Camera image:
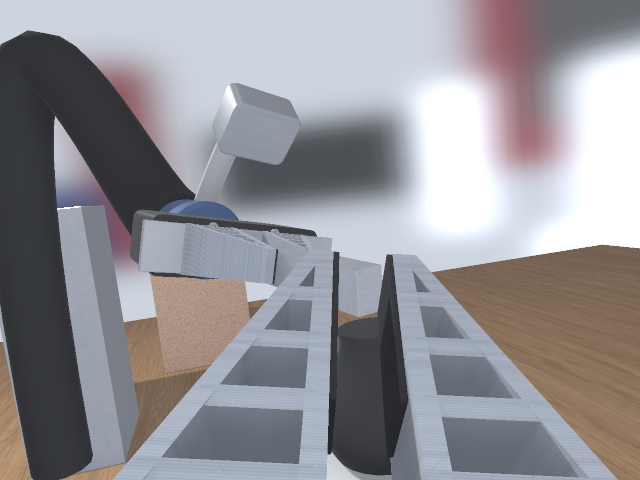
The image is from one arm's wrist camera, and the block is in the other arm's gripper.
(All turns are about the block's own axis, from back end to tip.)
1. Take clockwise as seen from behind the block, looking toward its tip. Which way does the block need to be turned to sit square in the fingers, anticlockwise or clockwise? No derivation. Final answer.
Anticlockwise
